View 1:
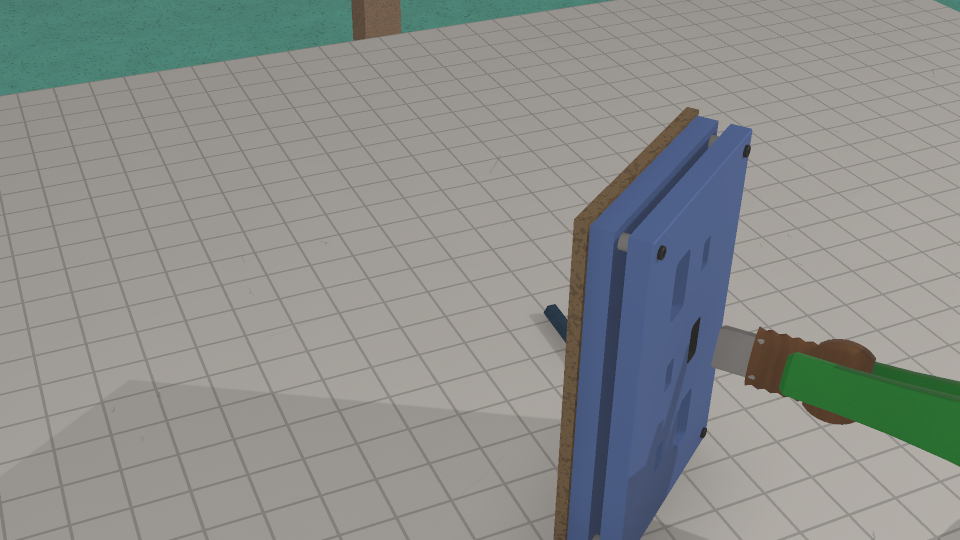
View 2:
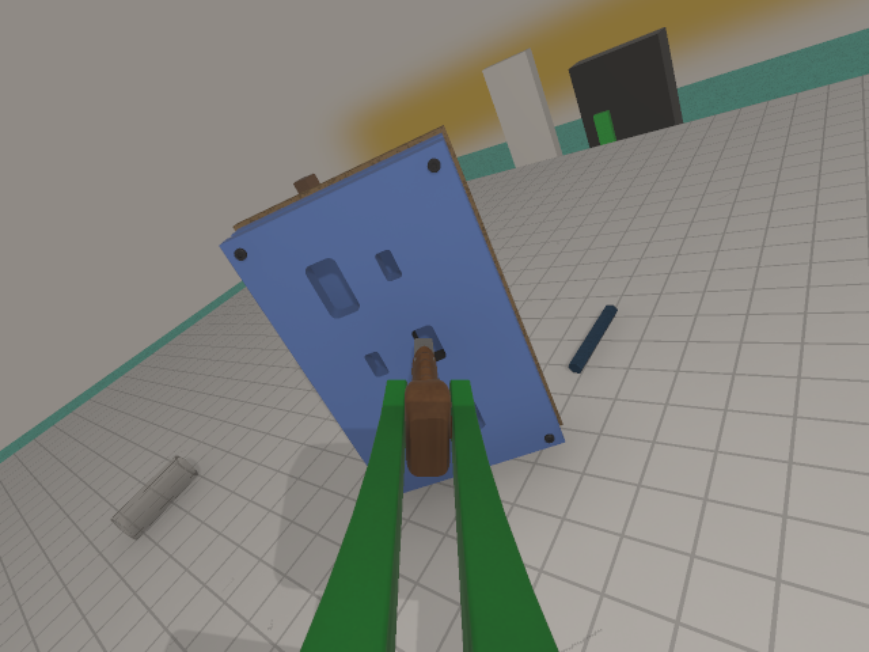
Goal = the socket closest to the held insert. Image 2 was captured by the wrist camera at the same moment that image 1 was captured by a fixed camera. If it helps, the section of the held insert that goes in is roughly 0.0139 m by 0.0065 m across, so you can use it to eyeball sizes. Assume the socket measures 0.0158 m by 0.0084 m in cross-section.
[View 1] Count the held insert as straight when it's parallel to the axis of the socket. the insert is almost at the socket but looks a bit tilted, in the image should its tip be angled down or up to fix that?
its tip should be angled up.
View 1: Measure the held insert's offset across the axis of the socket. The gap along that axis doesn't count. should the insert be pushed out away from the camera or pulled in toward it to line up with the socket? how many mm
pushed out away from the camera, 2.3 mm
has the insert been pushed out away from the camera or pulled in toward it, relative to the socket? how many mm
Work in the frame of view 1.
pulled in toward the camera, 2.3 mm
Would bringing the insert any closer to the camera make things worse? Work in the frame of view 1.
Yes
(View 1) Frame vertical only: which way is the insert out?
Toward the top
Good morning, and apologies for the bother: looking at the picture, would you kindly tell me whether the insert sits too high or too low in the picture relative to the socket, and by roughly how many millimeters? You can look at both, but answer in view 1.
Too high, by 0.7 mm
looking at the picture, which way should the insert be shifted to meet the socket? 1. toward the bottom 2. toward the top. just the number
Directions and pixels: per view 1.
1
